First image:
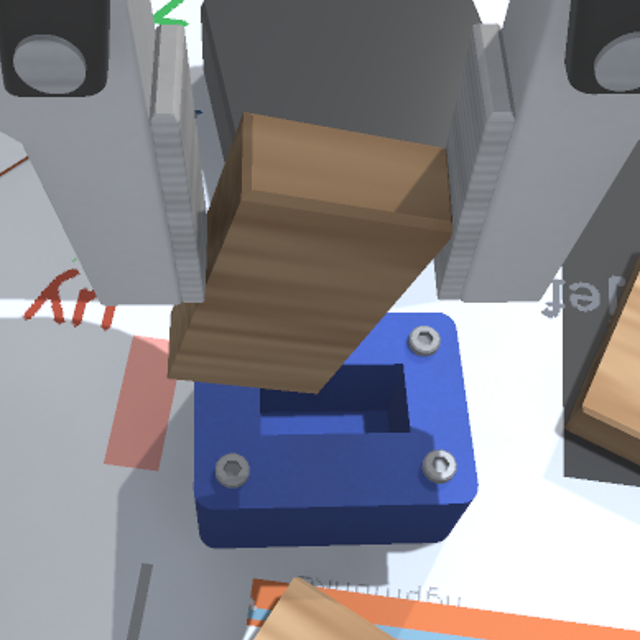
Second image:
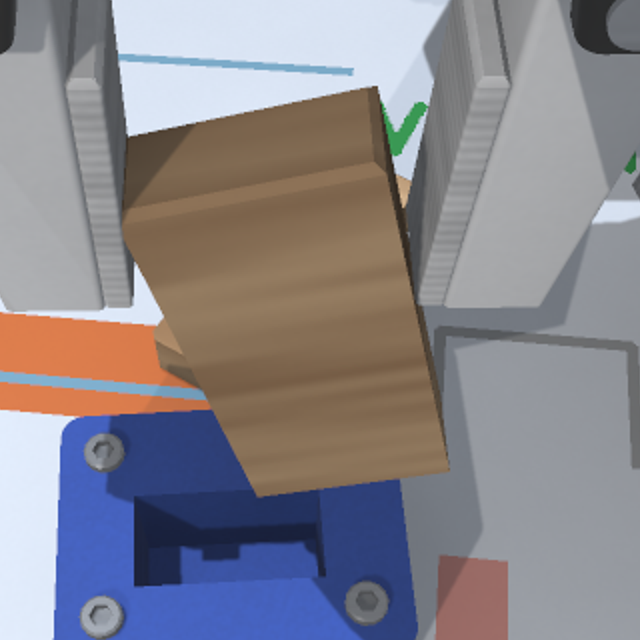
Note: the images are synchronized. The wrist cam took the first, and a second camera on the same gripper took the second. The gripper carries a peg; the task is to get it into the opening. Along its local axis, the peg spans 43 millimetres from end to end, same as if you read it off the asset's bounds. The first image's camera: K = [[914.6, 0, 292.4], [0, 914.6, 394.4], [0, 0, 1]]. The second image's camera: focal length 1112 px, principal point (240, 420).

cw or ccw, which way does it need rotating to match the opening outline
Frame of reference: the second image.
ccw

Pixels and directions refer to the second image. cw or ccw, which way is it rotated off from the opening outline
cw

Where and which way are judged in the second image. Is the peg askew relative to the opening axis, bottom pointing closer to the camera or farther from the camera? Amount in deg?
Closer, 4.8°

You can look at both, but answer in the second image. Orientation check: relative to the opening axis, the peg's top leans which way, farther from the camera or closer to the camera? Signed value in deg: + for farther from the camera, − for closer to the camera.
4.8

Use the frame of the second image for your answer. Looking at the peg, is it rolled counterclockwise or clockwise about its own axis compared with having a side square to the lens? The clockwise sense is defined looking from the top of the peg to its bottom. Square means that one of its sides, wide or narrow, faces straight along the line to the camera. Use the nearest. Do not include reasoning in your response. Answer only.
Clockwise

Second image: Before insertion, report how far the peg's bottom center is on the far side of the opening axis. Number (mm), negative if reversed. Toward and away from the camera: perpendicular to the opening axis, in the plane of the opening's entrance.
2.6
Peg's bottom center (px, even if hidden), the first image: (243, 356)
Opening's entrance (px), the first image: (333, 398)
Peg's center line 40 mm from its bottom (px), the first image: (340, 189)
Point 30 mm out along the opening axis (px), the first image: (357, 290)
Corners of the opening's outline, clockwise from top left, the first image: (258, 365), (403, 363), (410, 432), (260, 435)
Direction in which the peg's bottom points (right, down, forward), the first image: [-0.27, 0.34, 0.90]
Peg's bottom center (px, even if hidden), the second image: (350, 450)
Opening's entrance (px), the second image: (227, 535)
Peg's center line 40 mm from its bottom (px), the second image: (256, 181)
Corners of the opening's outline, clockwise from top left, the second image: (133, 496), (318, 485), (326, 576), (133, 587)
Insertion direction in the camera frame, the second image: [0.04, 0.47, 0.88]
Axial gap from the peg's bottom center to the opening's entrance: 17.1 mm
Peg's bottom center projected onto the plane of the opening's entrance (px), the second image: (343, 514)
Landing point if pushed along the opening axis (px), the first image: (242, 411)

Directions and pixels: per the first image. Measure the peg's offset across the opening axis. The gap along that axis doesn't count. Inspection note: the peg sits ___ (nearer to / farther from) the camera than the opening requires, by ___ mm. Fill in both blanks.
Nearer to, 3.8 mm

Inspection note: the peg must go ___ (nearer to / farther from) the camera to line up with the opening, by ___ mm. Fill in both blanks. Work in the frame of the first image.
Farther from, 3.8 mm
